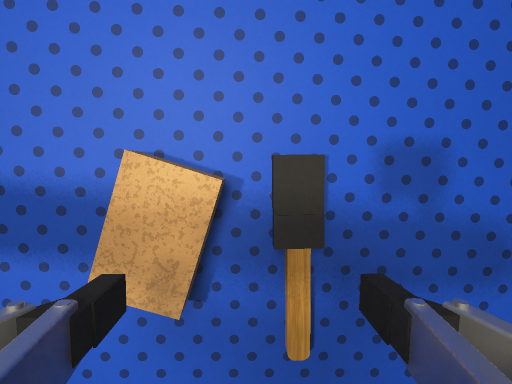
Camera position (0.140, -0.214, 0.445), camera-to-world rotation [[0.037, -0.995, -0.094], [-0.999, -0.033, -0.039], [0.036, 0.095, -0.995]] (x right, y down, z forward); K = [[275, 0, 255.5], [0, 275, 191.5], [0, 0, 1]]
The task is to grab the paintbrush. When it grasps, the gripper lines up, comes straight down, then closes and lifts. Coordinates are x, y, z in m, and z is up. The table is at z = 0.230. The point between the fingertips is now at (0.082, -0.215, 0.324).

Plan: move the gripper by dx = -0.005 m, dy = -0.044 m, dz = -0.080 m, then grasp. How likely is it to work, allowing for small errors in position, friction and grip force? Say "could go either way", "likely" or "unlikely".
could go either way

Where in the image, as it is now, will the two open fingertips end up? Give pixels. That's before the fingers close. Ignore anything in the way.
(232, 250) and (372, 251)

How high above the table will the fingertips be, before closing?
0.014 m

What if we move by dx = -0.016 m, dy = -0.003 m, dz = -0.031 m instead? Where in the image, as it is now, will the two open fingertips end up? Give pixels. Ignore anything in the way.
(155, 293) and (341, 293)

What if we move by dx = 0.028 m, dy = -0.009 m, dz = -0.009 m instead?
(154, 228) and (374, 229)
